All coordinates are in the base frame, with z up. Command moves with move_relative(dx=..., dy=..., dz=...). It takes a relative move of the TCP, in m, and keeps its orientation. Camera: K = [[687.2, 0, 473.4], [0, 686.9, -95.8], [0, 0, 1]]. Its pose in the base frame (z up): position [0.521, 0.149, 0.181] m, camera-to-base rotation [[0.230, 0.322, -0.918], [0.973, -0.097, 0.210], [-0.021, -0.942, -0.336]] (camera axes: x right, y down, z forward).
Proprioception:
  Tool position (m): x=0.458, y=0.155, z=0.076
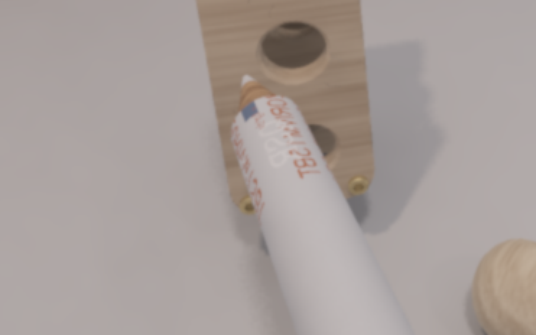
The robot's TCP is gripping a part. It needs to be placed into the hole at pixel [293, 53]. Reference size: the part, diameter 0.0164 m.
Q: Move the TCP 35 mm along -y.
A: move_relative(dx=0.000, dy=-0.035, dz=0.000)
